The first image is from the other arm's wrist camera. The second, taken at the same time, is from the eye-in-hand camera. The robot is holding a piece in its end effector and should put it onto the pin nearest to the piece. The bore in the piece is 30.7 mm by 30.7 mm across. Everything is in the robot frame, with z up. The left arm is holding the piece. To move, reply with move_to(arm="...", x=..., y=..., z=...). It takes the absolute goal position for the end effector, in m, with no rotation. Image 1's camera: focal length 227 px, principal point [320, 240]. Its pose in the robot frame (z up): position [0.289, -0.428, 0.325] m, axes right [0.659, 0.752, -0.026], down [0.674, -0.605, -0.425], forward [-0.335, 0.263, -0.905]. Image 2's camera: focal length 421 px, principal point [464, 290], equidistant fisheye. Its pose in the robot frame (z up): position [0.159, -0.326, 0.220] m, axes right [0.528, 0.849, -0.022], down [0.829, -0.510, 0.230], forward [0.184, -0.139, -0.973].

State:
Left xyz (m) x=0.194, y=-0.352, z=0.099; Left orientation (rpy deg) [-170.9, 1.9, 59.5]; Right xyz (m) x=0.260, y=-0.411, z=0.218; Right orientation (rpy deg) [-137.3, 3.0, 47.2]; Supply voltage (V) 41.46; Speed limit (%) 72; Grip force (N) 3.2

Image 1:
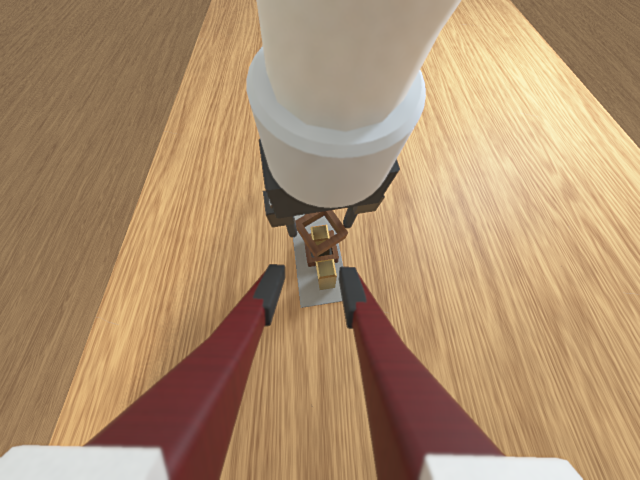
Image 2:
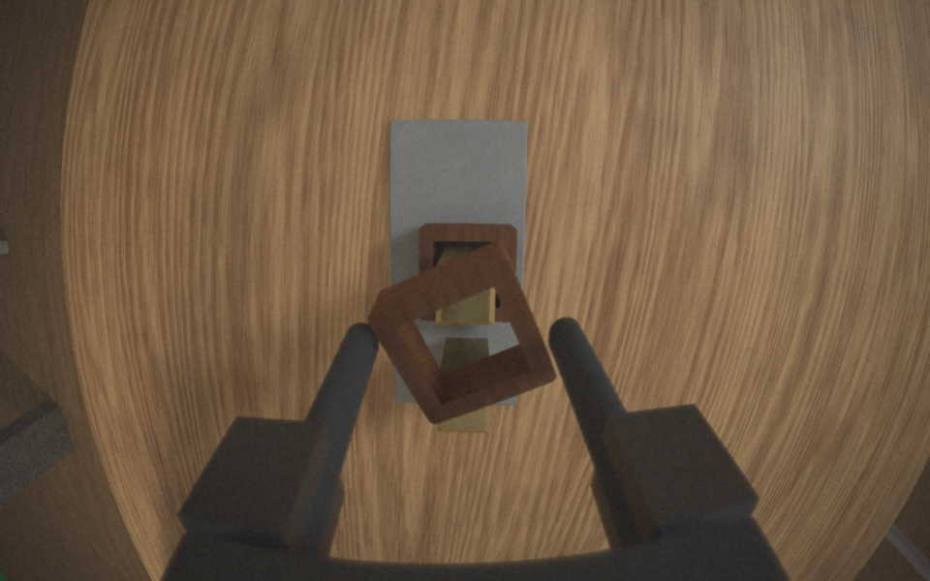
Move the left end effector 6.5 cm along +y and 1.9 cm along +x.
move_to(arm="left", x=0.213, y=-0.287, z=0.099)
